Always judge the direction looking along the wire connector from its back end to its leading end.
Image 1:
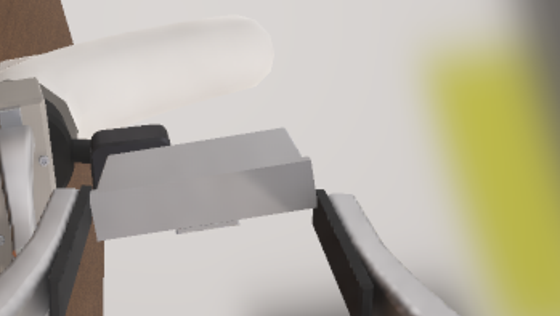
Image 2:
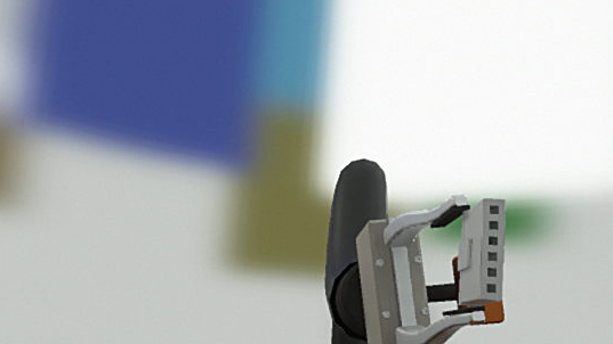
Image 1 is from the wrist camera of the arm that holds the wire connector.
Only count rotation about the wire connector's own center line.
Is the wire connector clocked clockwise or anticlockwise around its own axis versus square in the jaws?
anticlockwise
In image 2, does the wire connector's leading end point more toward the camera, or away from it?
toward
